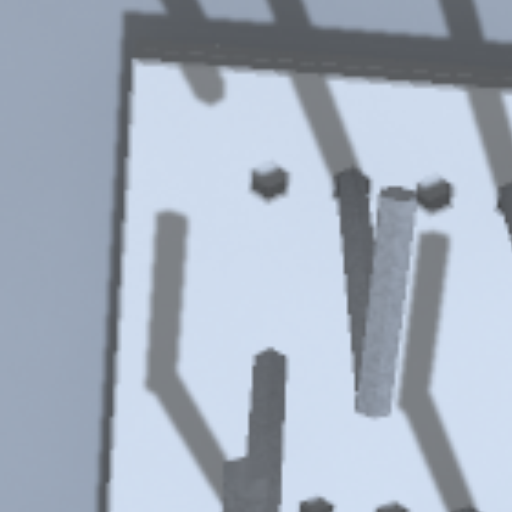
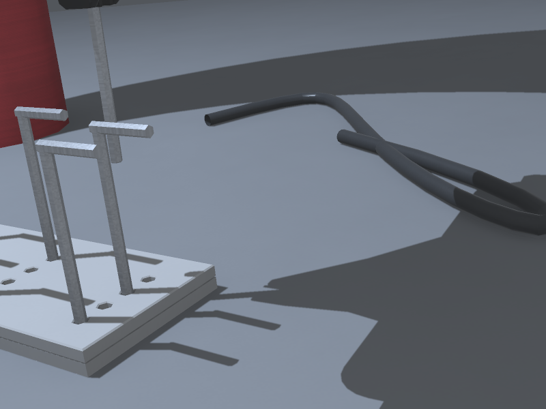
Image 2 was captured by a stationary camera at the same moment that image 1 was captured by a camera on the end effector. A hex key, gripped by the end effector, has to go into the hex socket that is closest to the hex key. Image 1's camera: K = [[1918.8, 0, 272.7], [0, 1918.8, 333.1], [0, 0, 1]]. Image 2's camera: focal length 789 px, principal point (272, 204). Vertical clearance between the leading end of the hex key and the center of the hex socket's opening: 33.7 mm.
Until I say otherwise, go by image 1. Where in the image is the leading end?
(270, 363)
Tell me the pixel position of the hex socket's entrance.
(269, 181)
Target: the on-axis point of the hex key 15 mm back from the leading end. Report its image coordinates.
(265, 446)
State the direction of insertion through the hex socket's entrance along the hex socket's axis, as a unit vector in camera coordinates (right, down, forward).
[0.00, -0.43, 0.90]
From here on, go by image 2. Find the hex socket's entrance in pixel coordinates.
(148, 278)
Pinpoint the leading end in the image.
(116, 161)
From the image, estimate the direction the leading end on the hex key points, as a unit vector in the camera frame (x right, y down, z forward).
[0.08, 0.95, 0.31]
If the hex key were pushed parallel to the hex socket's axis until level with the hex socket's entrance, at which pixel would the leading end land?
(136, 277)
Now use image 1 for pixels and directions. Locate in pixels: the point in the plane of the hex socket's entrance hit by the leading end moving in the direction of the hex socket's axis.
(269, 218)
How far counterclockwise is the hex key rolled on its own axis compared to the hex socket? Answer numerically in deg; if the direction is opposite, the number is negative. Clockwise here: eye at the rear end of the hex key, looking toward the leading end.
5.2
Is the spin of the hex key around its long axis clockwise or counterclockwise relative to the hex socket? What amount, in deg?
5.2 deg counterclockwise
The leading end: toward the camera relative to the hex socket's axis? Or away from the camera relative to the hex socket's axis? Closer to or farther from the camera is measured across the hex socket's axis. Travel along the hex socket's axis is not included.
Away
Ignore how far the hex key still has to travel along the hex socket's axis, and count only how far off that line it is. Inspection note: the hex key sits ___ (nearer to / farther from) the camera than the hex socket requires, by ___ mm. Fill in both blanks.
Farther from, 4 mm
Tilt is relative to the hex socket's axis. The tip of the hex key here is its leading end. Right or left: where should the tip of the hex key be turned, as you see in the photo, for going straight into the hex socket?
left
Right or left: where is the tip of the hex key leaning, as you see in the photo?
right
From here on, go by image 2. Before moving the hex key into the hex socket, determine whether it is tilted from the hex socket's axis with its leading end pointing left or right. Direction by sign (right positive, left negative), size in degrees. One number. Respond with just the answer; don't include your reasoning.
-1.2
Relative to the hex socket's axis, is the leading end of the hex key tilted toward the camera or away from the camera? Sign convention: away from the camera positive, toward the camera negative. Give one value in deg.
-1.2
